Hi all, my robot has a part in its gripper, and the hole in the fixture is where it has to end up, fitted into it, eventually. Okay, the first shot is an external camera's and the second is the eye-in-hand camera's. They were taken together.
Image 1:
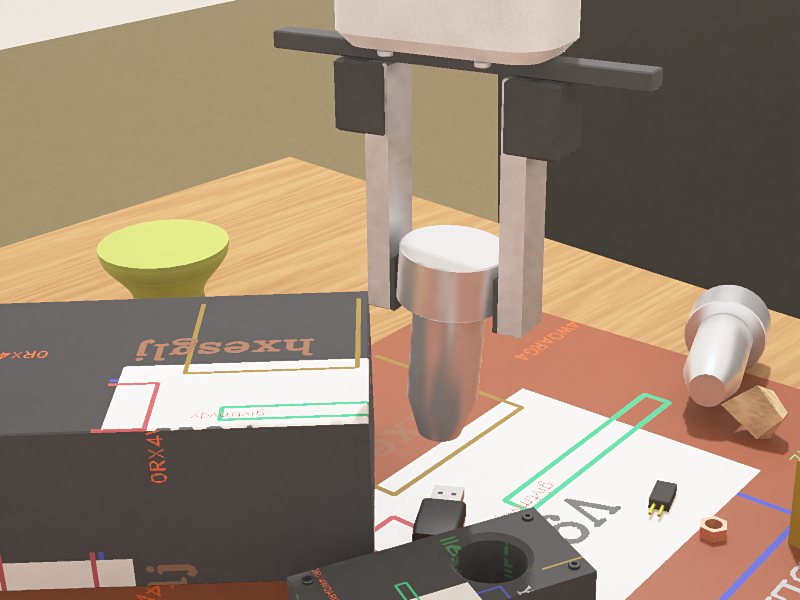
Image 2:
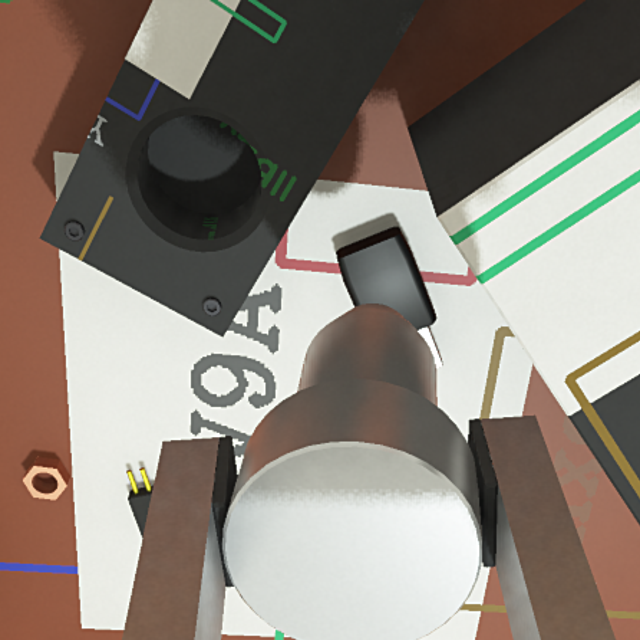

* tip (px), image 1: (439, 430)
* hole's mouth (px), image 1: (490, 557)
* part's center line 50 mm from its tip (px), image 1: (449, 305)
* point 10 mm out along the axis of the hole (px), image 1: (490, 532)
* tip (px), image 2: (373, 339)
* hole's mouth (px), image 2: (199, 182)
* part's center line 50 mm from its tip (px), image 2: (360, 474)
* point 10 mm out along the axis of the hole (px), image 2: (194, 196)
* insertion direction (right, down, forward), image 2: [-0.08, -0.56, 0.83]
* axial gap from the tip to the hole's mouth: 28 mm
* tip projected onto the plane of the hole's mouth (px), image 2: (366, 287)
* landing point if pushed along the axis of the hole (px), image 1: (440, 496)

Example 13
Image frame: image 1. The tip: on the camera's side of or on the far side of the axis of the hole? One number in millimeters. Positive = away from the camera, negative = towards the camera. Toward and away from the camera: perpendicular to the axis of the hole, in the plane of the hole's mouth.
37

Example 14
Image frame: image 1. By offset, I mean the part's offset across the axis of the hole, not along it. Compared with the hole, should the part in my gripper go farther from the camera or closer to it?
It should go closer to the camera.

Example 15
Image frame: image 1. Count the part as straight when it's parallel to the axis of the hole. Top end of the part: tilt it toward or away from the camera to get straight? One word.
away

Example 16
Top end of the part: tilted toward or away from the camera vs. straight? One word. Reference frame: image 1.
toward

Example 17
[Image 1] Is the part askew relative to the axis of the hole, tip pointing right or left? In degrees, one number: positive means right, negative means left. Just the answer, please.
-5.0

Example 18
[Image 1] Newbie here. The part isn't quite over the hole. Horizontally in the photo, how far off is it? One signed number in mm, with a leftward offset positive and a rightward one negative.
+17 mm

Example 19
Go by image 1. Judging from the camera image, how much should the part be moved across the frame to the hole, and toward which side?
17 mm toward the right
